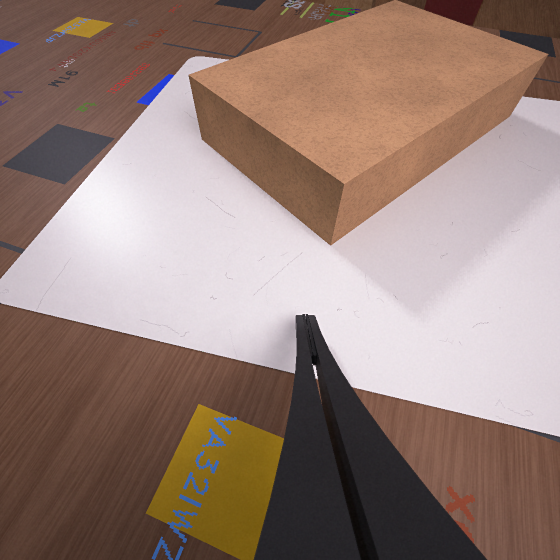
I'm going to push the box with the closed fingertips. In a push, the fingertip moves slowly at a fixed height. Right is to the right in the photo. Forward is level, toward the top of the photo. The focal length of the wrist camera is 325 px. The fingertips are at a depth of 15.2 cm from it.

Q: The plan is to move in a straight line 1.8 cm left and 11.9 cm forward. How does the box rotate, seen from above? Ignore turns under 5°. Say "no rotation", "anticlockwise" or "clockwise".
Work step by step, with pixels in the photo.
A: The push goes from (304, 318) to (270, 157).
In the photo, it goes mostly up.
The center of mass is at (369, 98). Projected to the push's height, it's at (365, 116).
The push's line passes left of the center of mass.
Pushing up, left of the center of mass, turns it clockwise.
Answer: clockwise

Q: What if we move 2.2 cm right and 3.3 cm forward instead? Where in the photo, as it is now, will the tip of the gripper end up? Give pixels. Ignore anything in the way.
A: (344, 261)

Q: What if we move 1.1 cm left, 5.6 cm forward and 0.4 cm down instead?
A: (280, 233)
